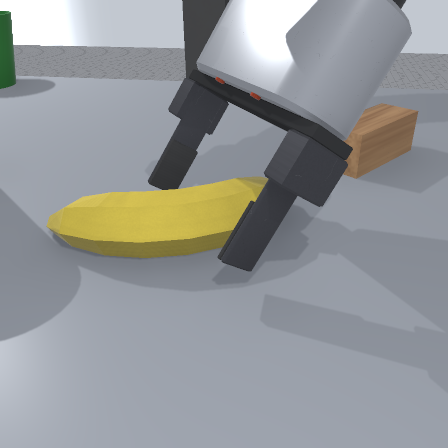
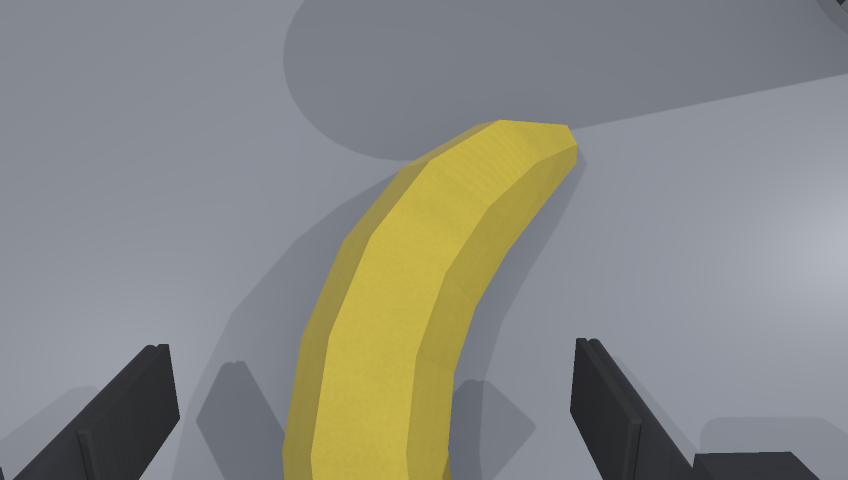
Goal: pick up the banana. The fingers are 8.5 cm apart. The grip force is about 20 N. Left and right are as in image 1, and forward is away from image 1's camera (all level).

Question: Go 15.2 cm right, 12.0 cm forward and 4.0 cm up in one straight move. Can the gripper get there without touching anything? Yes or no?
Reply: Yes
